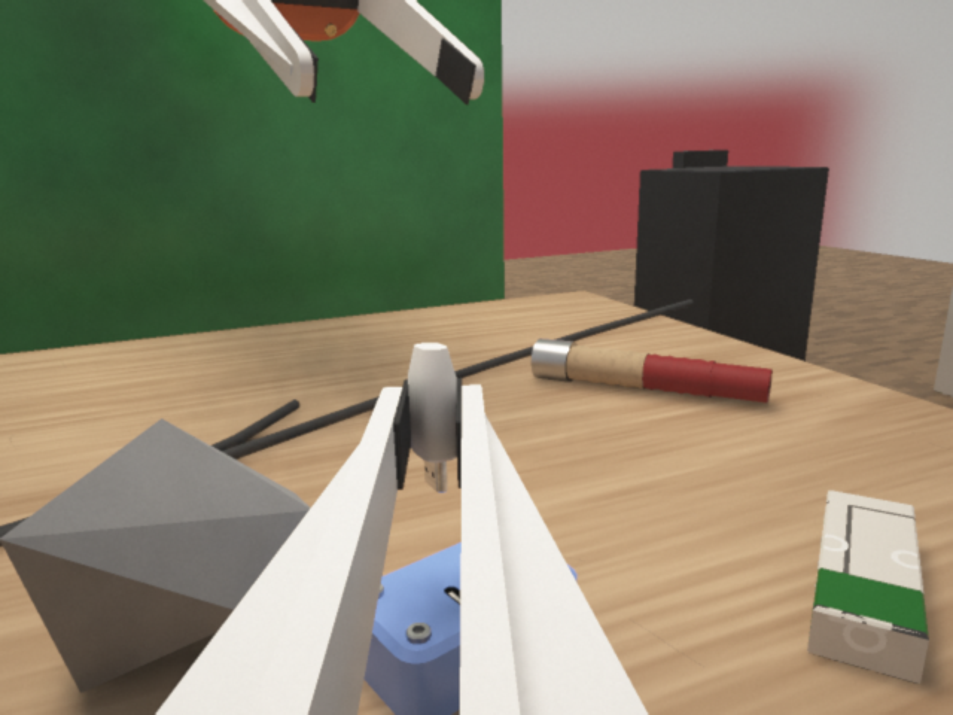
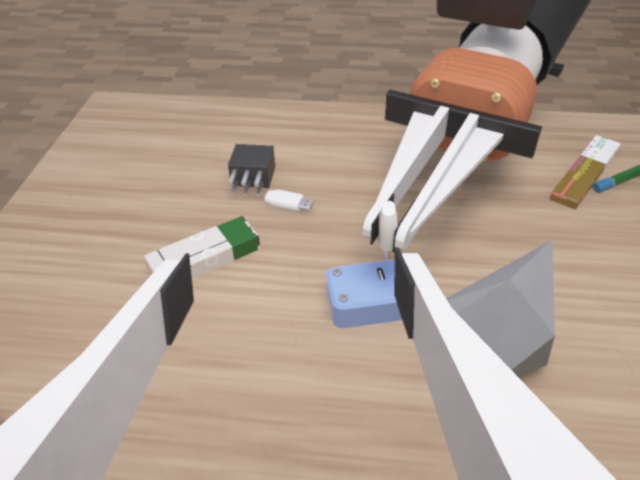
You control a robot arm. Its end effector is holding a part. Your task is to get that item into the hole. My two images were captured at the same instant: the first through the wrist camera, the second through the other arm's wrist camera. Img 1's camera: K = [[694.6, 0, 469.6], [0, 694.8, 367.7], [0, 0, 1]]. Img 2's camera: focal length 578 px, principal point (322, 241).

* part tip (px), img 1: (436, 486)
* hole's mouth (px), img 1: (459, 597)
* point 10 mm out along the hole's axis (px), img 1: (458, 554)
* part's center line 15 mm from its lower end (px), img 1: (433, 415)
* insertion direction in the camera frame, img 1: [0.03, 0.95, 0.30]
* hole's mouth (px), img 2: (381, 274)
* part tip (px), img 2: (387, 251)
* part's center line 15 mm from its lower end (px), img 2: (387, 229)
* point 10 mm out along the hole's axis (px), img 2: (382, 260)
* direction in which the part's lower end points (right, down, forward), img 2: [0.07, 0.65, 0.76]
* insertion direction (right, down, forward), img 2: [0.02, 0.72, 0.69]
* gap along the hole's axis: 22.7 mm
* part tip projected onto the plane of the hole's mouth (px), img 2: (384, 283)
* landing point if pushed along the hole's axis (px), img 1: (440, 582)
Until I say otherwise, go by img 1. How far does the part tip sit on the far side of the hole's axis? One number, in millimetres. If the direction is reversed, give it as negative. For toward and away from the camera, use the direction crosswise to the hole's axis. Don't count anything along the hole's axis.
5.4
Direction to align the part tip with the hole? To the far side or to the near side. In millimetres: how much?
5.4 mm to the near side
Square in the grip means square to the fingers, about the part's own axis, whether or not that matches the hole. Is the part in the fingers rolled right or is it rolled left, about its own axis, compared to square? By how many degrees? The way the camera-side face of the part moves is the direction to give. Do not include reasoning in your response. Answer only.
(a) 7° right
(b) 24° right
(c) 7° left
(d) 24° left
b
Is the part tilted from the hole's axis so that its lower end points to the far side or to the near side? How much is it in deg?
6° to the near side
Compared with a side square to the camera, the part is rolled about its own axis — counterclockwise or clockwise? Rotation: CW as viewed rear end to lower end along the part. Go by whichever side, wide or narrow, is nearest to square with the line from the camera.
counterclockwise
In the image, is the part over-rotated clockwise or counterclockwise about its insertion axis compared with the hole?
clockwise
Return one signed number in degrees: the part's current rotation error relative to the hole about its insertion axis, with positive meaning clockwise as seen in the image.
13
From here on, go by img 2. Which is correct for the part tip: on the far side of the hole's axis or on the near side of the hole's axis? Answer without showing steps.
near side
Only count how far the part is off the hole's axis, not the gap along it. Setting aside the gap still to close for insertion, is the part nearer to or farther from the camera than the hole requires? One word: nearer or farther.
nearer
